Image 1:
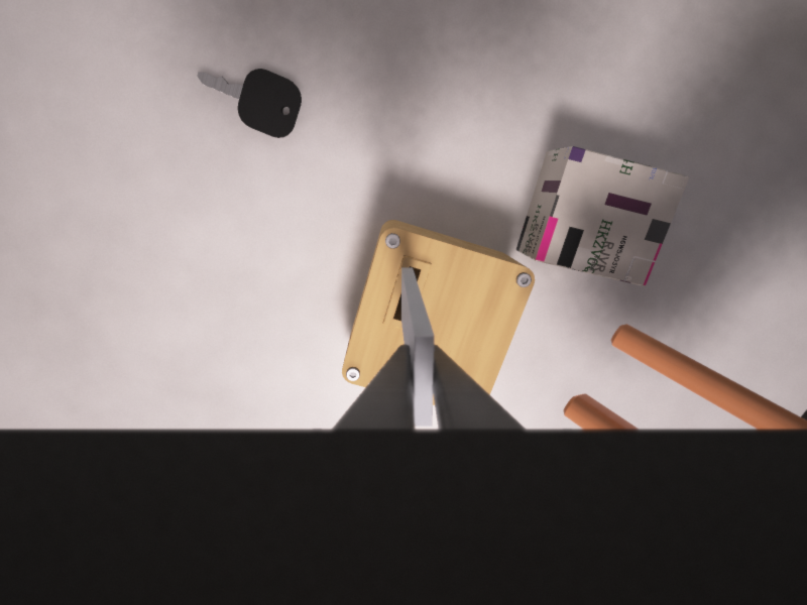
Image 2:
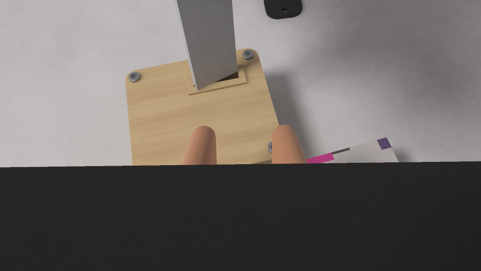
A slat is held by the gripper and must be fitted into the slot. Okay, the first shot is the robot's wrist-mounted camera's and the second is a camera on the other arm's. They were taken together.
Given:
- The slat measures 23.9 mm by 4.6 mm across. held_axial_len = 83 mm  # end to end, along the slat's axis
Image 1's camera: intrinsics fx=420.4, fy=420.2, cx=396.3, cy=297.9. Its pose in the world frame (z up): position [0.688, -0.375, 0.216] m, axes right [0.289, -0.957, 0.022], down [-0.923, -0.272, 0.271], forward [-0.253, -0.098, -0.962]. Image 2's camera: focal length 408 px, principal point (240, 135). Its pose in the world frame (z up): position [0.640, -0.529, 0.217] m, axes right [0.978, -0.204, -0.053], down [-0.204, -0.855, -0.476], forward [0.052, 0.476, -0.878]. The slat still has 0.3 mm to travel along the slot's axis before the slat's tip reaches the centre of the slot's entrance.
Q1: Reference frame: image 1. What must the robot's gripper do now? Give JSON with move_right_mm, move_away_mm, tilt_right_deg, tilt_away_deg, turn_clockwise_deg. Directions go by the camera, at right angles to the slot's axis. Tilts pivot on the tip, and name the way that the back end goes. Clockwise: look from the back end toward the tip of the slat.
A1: {"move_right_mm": 0.0, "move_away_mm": 0.0, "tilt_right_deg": 0, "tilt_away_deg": 1, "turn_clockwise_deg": 17}

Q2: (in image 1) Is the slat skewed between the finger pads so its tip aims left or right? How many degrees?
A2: left, 1°

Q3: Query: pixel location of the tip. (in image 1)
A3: (406, 294)

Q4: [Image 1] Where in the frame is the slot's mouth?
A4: (406, 294)

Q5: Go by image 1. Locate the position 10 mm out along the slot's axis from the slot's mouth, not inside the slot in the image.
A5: (408, 301)

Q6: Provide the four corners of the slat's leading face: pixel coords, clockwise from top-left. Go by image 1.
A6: (401, 267), (412, 267), (412, 321), (401, 321)

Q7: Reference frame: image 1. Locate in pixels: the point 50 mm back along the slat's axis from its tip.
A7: (414, 334)

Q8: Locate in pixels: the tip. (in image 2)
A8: (215, 78)

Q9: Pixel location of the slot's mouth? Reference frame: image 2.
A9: (215, 78)

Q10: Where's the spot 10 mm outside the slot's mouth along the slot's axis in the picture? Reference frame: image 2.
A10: (213, 66)

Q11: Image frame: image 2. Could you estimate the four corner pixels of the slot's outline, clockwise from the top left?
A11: (192, 78), (237, 70), (239, 77), (194, 86)

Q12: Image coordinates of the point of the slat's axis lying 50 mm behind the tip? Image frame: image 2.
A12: (204, 7)

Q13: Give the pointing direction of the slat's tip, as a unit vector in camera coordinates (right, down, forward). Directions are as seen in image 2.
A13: [0.04, 0.48, 0.88]

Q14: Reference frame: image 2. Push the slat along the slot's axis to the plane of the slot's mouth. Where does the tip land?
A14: (215, 78)

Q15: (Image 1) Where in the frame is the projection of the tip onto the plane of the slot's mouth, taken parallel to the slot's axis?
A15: (406, 294)
